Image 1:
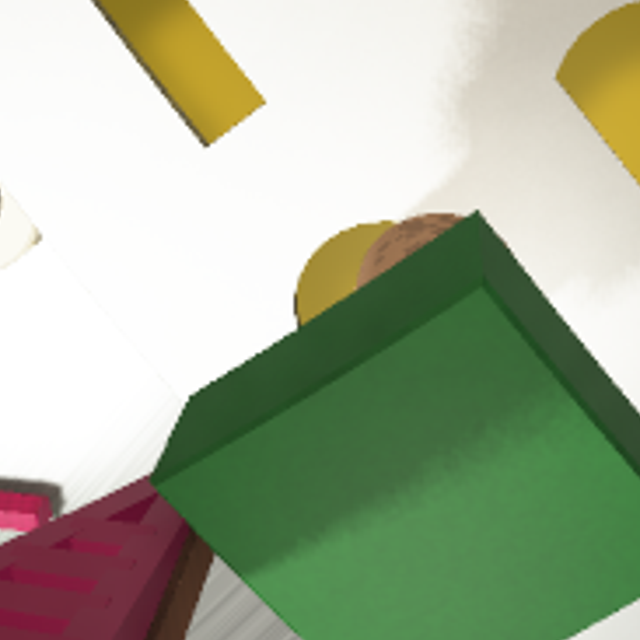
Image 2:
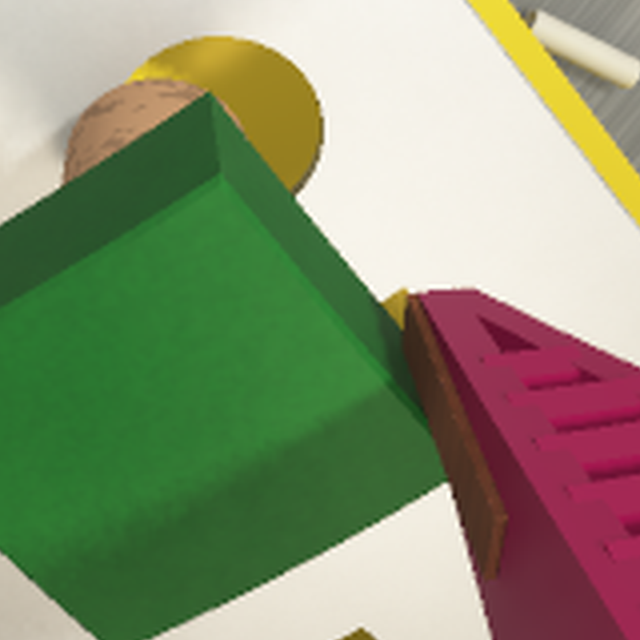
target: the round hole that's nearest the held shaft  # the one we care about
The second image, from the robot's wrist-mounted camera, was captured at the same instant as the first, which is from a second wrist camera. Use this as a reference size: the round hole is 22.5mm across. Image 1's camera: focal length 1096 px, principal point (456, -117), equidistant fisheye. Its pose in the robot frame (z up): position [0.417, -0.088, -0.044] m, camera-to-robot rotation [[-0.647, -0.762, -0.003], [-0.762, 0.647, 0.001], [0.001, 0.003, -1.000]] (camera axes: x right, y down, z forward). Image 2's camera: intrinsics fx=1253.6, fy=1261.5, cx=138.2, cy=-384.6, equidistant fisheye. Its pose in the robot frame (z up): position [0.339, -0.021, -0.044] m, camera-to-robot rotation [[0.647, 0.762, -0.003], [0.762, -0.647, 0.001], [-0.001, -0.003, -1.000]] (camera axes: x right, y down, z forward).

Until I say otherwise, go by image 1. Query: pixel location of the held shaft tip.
(439, 289)

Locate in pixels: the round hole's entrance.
(388, 309)

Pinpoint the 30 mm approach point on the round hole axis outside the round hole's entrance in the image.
(369, 430)

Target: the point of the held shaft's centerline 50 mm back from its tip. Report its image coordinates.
(434, 533)

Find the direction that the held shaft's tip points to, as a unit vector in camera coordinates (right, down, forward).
[-0.01, -0.02, 1.00]

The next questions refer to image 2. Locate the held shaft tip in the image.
(158, 163)

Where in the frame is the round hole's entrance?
(216, 137)

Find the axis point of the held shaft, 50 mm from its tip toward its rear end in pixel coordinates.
(163, 449)

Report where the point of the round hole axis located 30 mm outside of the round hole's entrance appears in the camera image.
(237, 279)

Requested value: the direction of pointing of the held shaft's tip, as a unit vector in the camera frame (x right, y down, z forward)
[0.01, 0.02, 1.00]

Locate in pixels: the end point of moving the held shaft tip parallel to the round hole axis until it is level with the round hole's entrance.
(158, 162)

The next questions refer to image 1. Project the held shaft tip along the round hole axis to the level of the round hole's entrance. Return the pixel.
(439, 288)

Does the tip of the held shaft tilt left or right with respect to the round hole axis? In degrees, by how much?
0 deg

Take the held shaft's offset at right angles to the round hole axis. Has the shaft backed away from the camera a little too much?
No

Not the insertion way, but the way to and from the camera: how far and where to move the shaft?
3.4 mm farther from the camera

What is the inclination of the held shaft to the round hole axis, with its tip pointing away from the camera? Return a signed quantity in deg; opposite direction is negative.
-1

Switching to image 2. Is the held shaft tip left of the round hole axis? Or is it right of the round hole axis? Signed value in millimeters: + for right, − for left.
-6.2

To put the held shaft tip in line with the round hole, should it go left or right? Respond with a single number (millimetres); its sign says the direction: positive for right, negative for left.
+6.2
